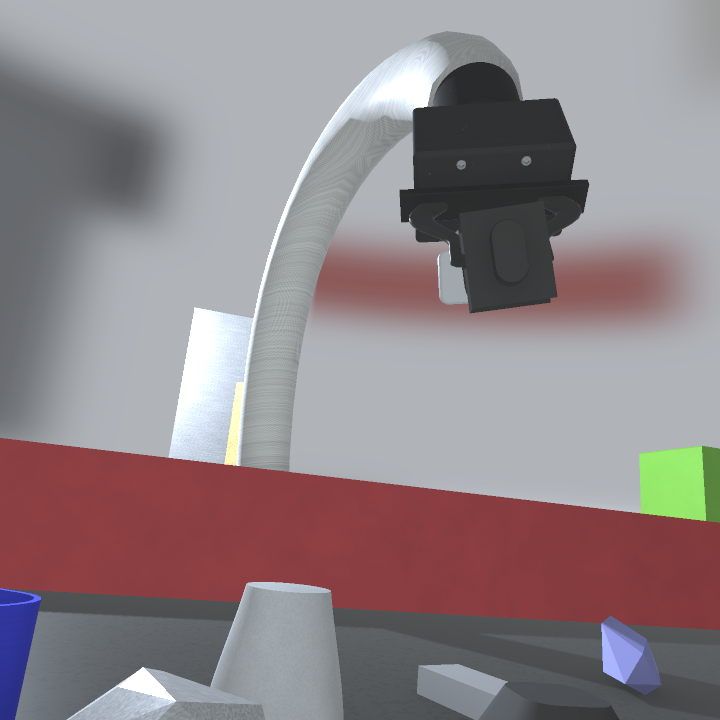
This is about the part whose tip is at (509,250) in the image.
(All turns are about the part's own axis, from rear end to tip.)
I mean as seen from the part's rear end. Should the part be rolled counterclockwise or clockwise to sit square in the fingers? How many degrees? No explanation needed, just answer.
counterclockwise, 5.8 degrees
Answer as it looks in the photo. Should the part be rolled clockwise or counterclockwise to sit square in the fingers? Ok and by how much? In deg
clockwise, 5.8 degrees
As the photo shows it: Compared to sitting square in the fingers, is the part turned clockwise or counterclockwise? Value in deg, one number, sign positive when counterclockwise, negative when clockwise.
5.8
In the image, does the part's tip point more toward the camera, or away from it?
toward
